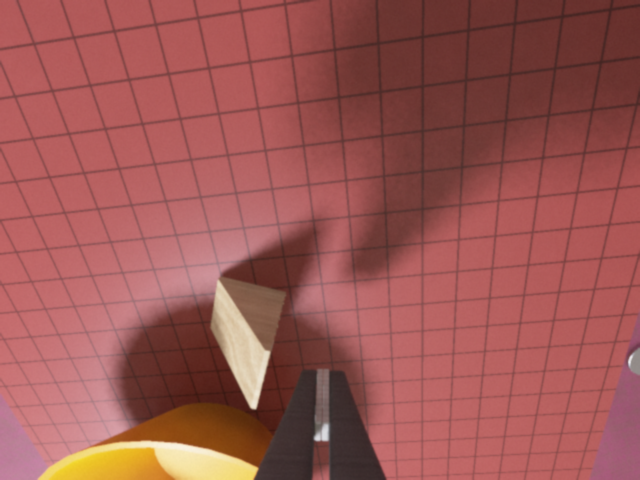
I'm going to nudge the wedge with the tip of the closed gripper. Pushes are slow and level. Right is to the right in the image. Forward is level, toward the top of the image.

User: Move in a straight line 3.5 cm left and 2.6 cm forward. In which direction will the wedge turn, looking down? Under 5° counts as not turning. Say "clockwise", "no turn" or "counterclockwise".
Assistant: counterclockwise

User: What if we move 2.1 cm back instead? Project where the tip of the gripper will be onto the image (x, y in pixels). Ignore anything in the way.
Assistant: [323, 411]

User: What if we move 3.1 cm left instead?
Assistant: [253, 374]

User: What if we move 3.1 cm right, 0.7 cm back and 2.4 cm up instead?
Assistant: [405, 443]

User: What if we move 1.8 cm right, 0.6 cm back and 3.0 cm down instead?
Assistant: [356, 342]

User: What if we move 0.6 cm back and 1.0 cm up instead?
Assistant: [322, 408]

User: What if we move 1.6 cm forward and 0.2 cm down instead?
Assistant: [323, 342]

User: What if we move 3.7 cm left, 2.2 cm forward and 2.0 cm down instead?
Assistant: [247, 306]
